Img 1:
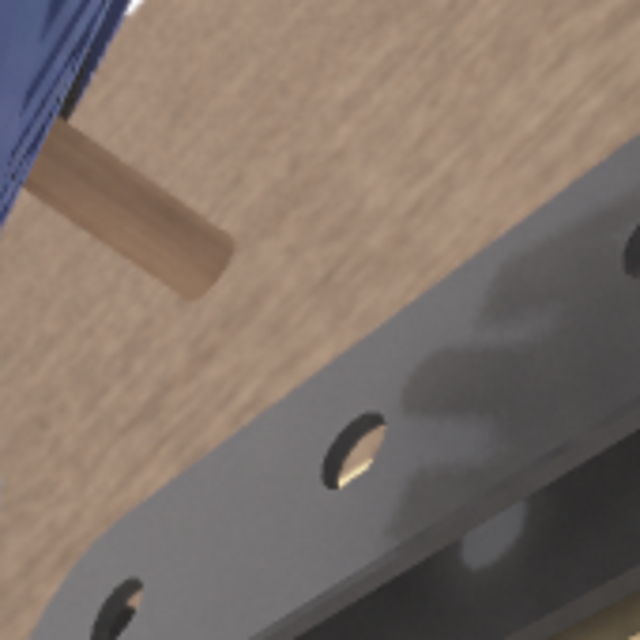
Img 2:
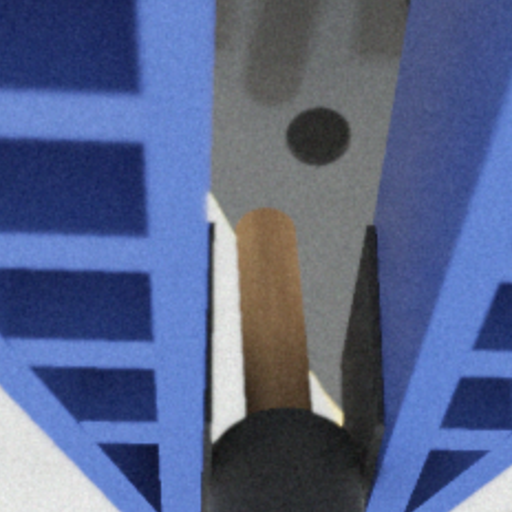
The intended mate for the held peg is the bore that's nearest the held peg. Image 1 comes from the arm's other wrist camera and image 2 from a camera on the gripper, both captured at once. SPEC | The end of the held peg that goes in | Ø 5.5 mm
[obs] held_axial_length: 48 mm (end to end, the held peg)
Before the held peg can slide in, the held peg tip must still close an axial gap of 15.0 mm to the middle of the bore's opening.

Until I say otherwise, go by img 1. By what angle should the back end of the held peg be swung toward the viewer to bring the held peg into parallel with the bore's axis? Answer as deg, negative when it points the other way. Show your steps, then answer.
Tip at [210, 269]
10 mm back along its center line: [96, 190]
If it were straight, that would be at [99, 186]
The difference has a component of 0.5 px away from the viewer
At about 3.58 px/mm, that's 0.5 / 3.58 = 0.1 mm
Its back end leans asin(0.1 / 10) = 1° that way, so its tip points toward the viewer
Final answer: 1

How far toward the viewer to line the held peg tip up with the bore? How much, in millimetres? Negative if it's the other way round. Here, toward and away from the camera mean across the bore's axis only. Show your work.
Img 1: tip at [210, 269], bore at [352, 450]
Img 2: tip at [265, 233], bore at [318, 137]
Let g be the gap along the axis, d the offset away from img 1's camera, and s the offset downward in img 1
s ≈ -4.3 mm
In img 1 it looks 15.0 mm out along the axis: 0.9 g + 0.44 d + 0.01 s = 15.0
In img 2 it looks -5.6 mm across the axis (right is positive): -0.58 d + 0.82 s = -5.6
Solving: g = 15.0 mm, d = 3.6 mm
Final answer: 3.6

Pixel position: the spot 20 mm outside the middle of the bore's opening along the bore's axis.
[130, 287]

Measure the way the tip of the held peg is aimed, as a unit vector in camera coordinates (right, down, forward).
[0.82, 0.55, 0.17]

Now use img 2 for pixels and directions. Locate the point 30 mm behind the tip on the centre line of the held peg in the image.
[283, 466]

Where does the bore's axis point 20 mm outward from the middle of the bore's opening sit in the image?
[329, 255]

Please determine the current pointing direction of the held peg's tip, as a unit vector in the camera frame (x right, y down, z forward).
[-0.07, -0.72, 0.69]

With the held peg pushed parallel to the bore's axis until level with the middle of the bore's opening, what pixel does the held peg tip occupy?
[261, 146]

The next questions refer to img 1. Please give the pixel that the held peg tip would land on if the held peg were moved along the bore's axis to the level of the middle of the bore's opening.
[370, 387]
